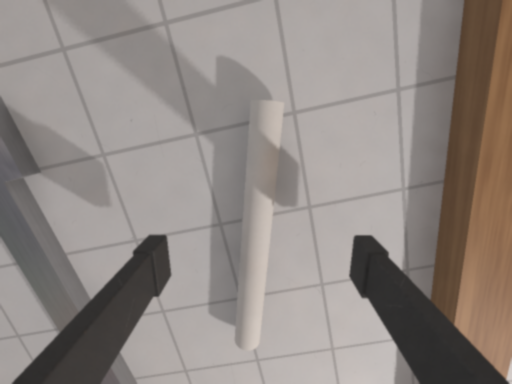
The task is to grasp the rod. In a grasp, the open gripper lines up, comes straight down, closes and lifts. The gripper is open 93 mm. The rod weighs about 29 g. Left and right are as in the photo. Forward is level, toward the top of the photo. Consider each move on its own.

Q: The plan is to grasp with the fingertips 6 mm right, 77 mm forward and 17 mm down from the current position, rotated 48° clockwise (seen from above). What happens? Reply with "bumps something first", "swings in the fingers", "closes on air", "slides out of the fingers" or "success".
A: slides out of the fingers

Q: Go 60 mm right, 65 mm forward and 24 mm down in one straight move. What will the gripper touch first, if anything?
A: The rod

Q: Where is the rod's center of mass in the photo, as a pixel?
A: (255, 237)

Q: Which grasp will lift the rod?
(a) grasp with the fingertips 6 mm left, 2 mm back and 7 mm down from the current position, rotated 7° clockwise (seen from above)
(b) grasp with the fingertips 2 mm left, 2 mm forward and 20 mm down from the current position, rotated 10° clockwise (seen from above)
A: (b)

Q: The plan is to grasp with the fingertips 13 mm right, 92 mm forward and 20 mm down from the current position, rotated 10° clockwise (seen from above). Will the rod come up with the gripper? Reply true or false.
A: false

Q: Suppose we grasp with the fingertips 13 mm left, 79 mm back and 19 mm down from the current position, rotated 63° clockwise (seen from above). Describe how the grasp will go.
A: A finger catches its edge, and pushes it aside.

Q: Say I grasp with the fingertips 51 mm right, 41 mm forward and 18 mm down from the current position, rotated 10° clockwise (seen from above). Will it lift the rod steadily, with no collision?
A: No.

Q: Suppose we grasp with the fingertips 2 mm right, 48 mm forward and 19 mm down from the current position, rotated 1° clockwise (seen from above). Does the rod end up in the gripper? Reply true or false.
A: true

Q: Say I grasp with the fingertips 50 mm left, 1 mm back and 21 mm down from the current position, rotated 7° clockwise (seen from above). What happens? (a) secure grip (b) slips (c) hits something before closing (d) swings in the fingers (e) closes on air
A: c

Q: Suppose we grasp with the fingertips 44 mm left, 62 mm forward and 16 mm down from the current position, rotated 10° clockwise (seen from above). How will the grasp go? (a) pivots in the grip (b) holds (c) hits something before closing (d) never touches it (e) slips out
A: c
